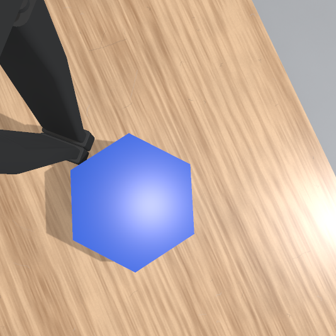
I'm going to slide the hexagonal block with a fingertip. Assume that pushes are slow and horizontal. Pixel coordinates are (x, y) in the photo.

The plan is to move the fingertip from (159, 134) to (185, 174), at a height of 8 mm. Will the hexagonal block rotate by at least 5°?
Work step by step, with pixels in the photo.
In the photo, it goes mostly down.
The center of mass is at (133, 202).
The push's line passes right of the center of mass.
Pushing down, right of the center of mass, turns it clockwise.
Answer: Yes.
